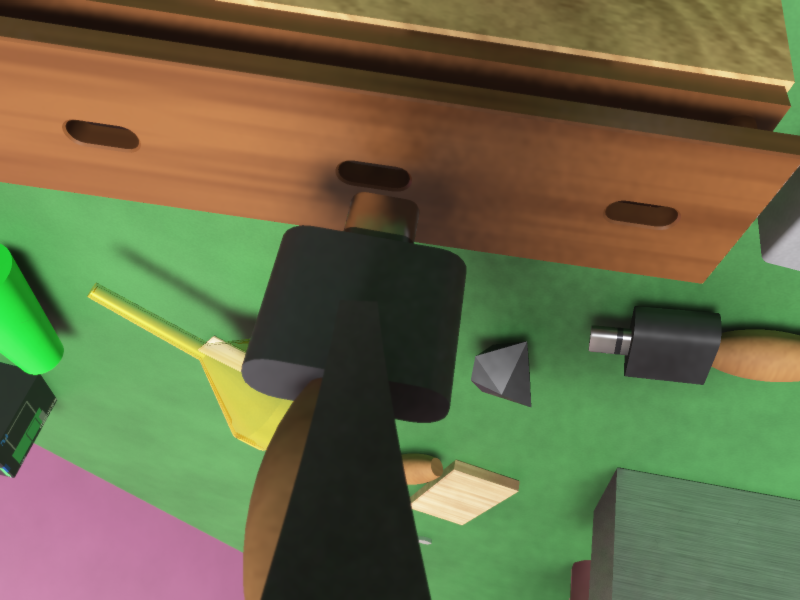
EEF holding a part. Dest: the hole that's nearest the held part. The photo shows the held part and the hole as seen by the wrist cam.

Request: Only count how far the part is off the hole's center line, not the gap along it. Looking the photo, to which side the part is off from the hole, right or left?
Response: Right
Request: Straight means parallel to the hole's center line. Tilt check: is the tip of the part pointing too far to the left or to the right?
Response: right
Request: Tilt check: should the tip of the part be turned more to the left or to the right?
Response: left
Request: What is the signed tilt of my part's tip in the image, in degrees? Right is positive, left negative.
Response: 3°
